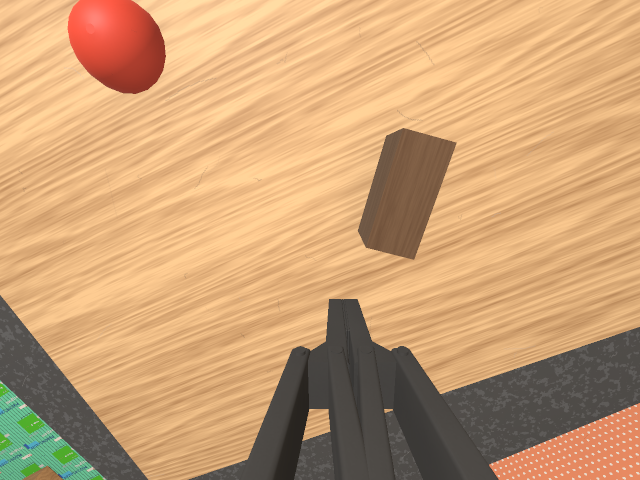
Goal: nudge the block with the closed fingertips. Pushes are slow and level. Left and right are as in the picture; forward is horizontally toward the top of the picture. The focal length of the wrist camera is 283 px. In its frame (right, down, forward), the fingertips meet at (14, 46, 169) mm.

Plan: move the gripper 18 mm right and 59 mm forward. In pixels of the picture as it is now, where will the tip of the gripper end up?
(378, 220)

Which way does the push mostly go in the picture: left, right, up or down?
up

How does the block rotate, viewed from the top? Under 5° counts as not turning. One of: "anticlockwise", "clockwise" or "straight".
clockwise
